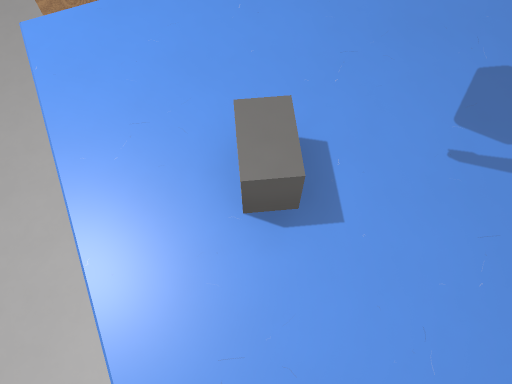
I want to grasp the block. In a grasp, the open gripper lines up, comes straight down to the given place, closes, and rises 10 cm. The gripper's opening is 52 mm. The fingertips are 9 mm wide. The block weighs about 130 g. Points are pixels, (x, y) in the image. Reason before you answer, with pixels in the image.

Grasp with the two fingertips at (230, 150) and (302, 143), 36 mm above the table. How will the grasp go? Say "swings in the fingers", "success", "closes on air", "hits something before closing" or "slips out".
Way in: clear.
The fingers overlap it by 14 mm from their tips.
Width at the pads: 41 mm
Once gripped, the pads press on it head-on.
Weight: about 130 g
Center of mass: (266, 155), 1 mm horizontally from the middle of where it's gripped
The pads can hold that.
Answer: success
